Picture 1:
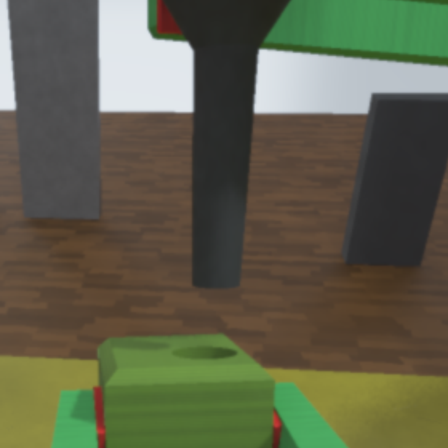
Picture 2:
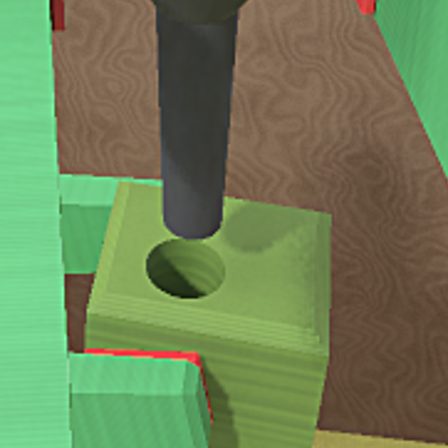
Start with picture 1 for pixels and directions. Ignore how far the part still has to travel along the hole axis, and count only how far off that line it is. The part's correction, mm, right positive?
-1.9 mm
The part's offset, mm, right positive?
1.9 mm
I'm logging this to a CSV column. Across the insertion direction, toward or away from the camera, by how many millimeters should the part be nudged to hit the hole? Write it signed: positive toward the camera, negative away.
0.9
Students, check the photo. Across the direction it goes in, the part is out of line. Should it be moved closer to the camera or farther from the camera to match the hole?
Closer
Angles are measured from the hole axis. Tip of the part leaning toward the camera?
No
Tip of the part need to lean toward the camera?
Yes
